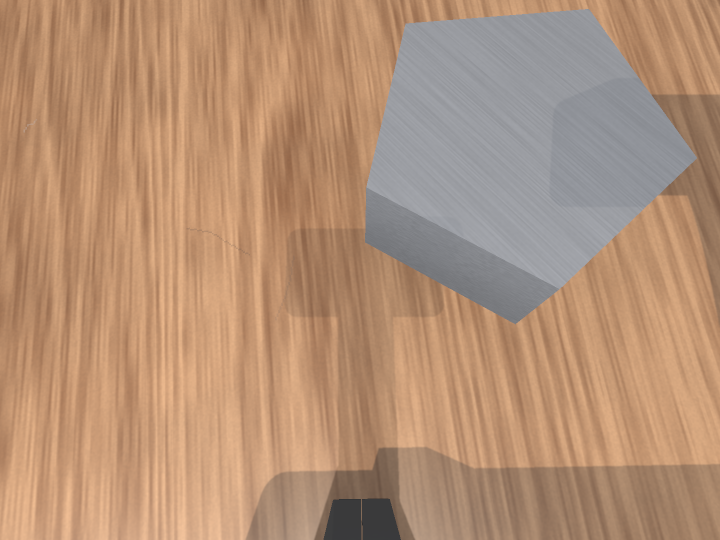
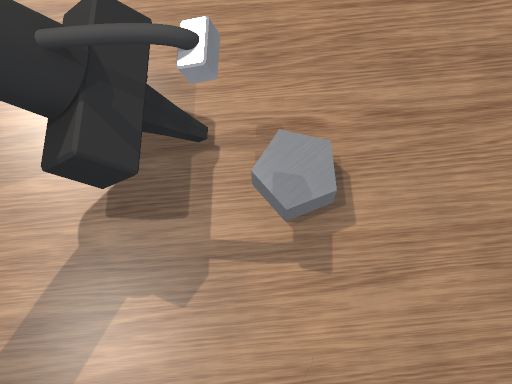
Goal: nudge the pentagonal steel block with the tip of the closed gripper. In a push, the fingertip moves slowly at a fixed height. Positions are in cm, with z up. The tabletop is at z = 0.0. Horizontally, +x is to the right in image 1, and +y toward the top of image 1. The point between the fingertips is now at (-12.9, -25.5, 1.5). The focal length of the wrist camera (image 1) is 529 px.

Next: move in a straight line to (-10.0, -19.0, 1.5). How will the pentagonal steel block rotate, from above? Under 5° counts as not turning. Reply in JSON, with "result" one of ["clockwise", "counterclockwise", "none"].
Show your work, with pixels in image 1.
The push goes from (361, 514) to (473, 236).
In image 1, it goes mostly up.
The center of mass is at (504, 162). Projected to the push's height, it's at (502, 166).
The push's line passes through the center of mass.
Pushing up, through the center of mass, slides it with almost no turn.
Answer: {"result": "none"}

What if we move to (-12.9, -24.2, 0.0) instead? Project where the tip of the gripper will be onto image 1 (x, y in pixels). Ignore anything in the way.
(361, 450)
